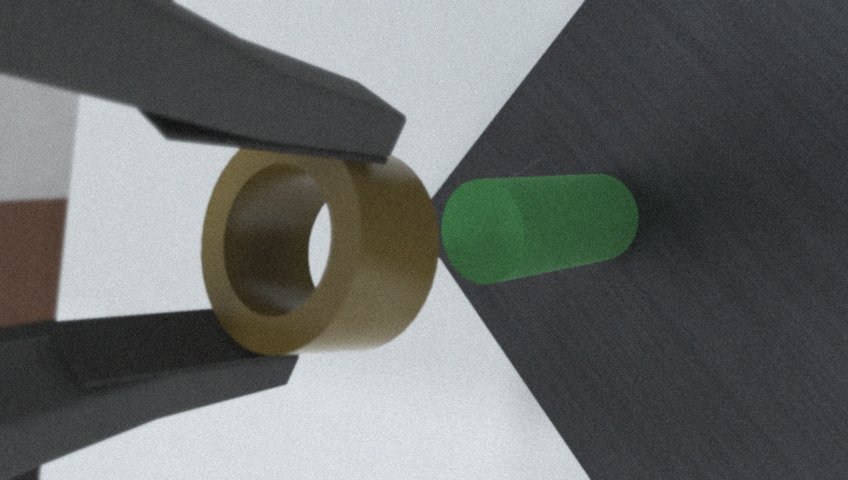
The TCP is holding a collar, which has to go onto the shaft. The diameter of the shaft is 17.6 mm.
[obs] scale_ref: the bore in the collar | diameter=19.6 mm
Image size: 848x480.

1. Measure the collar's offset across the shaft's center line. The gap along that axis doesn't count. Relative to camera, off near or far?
Far

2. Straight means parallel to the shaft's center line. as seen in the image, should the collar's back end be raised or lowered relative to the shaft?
it should be lowered.

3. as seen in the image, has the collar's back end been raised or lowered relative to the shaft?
it's been raised.

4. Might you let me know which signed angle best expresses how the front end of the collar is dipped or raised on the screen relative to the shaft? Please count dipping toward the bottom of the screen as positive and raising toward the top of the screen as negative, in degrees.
+9°

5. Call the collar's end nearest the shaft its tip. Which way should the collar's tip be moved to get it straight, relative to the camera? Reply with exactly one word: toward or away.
toward
